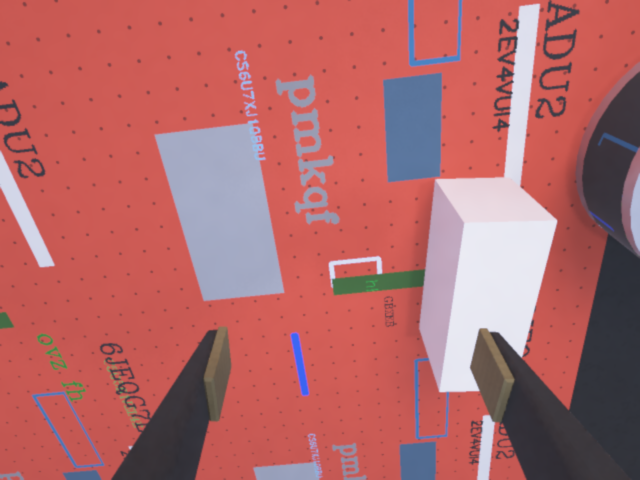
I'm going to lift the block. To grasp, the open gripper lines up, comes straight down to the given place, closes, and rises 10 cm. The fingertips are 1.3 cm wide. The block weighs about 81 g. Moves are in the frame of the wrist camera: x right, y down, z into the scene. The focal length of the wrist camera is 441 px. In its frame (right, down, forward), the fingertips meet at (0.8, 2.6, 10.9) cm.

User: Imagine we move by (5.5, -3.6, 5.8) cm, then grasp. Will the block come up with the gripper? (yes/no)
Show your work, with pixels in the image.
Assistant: Open fingertips: (407, 213) and (566, 215)
Their height above the table: 1.7 cm
Way in: clear.
The fingers overlap it by 2.3 cm from their tips.
Width at the pads: 2.9 cm
Once gripped, the pads press on it head-on.
Weight: about 81 g
Center of mass: (474, 285), 3.0 cm horizontally from the middle of where it's gripped
The pads can hold that.
Answer: yes

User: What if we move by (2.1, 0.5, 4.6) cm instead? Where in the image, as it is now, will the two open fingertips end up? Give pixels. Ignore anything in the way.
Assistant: (316, 328) and (487, 329)

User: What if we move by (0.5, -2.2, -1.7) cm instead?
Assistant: (234, 261) and (523, 264)
